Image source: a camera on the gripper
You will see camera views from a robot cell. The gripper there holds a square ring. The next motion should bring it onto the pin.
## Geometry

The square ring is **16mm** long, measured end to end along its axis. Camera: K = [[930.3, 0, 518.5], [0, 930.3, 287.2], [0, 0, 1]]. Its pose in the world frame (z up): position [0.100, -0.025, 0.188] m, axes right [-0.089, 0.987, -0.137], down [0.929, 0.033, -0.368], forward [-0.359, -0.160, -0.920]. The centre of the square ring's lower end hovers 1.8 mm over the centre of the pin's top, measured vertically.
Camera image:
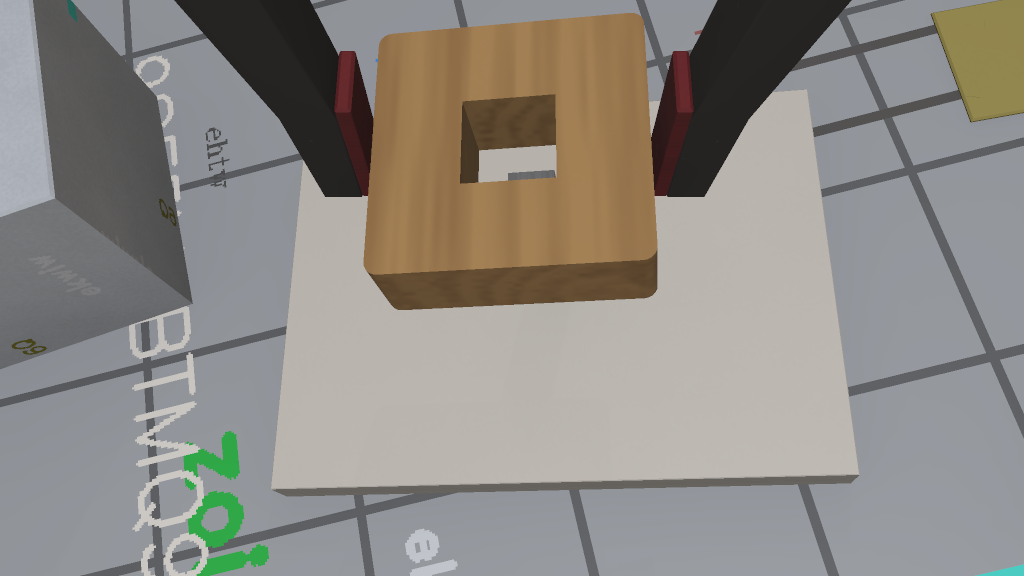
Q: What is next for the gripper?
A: It's lined up and straight, so push it straight on.

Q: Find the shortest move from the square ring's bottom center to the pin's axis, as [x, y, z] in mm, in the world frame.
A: [0.4, 1.5, 0.0]

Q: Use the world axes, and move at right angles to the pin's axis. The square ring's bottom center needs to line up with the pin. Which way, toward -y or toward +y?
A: +y
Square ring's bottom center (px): (521, 185)
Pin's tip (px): (531, 192)
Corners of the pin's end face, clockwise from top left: (507, 173), (554, 169), (555, 212), (507, 214)
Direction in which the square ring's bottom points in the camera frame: [0.14, 0.38, 0.92]
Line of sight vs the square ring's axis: 30°
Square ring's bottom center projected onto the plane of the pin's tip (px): (522, 189)
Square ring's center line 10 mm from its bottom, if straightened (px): (513, 157)
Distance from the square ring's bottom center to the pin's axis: 1.6 mm
